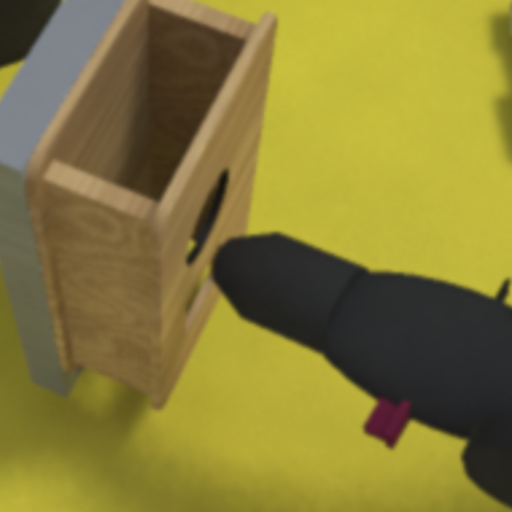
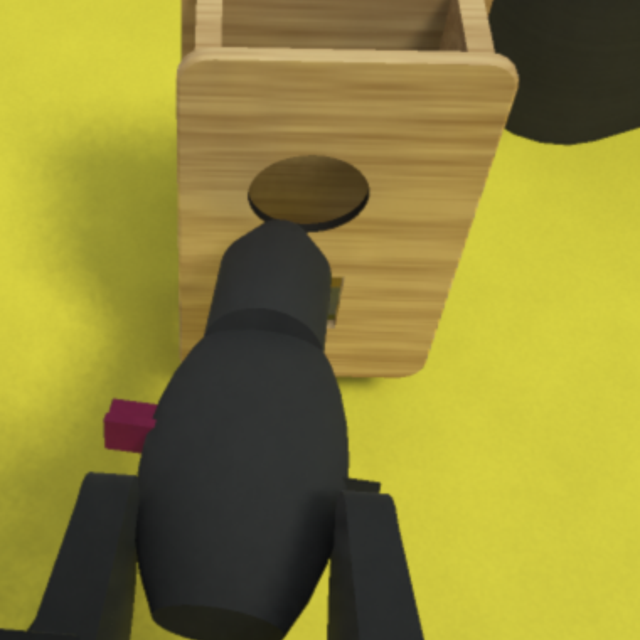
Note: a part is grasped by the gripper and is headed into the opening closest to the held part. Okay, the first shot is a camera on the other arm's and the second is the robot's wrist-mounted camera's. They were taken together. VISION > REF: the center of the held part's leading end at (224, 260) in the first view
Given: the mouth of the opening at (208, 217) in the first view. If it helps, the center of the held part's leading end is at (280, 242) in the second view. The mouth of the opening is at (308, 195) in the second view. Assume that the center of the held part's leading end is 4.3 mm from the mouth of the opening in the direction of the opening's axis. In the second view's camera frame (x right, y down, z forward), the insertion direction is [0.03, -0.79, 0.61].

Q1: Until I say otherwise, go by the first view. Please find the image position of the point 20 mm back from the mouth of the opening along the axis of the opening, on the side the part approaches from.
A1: (336, 270)
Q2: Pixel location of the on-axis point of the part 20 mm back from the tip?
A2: (345, 312)
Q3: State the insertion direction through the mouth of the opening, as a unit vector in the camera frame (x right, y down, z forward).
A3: [-0.91, -0.39, 0.16]
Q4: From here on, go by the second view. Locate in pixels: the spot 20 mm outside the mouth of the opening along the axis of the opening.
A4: (314, 331)
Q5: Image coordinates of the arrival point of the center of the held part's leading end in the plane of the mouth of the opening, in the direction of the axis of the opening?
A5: (279, 215)
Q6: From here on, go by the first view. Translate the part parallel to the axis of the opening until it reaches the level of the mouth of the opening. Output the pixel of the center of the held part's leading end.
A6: (197, 249)
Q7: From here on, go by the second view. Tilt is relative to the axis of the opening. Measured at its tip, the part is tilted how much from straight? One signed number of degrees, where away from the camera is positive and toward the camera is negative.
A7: +15°
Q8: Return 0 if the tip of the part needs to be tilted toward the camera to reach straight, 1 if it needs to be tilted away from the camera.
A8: 0
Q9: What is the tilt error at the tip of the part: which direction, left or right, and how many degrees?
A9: Right, 6°
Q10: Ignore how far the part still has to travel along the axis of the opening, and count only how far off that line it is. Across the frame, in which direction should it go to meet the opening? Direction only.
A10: right
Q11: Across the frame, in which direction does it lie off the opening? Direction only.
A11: left
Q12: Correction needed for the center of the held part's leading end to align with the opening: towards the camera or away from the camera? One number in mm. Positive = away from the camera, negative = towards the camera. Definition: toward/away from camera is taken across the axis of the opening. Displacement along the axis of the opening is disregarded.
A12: -3.7
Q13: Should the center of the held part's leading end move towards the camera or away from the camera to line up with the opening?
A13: towards
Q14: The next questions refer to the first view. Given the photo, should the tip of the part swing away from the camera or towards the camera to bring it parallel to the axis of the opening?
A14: towards
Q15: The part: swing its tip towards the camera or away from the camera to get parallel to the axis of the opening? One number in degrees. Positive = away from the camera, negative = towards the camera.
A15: -16
